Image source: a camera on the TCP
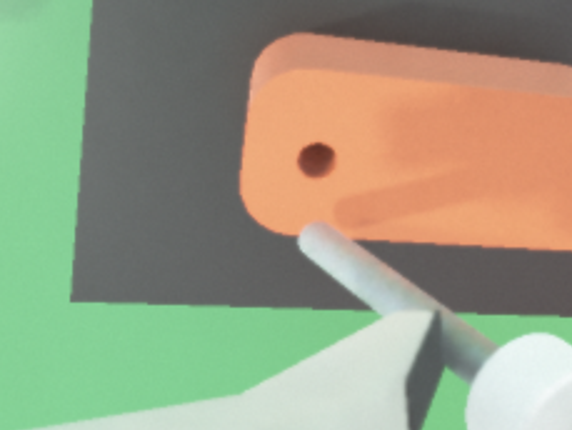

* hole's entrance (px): (317, 161)
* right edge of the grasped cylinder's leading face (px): (334, 234)
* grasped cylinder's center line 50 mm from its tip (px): (476, 359)
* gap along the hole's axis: 7.0 mm
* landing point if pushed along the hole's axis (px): (315, 222)

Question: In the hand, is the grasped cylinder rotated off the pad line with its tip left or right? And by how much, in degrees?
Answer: left, 39°

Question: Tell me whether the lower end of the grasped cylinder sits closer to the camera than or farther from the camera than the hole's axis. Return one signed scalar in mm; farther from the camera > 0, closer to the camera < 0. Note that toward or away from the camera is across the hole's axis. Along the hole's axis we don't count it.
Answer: 10.4
